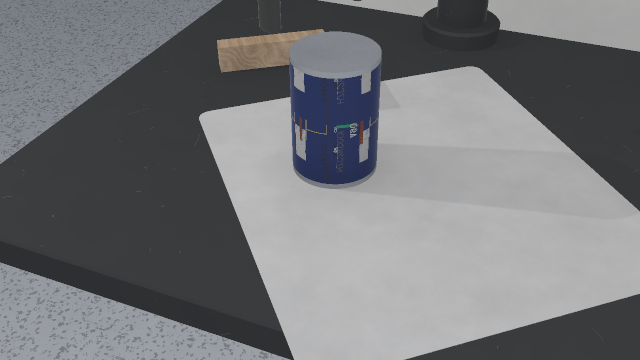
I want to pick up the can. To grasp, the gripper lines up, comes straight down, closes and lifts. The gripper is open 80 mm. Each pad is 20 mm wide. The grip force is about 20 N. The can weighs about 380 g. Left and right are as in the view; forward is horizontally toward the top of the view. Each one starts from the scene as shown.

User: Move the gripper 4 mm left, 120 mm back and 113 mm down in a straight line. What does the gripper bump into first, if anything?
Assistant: The can

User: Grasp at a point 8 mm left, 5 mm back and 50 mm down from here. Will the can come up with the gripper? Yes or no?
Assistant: No
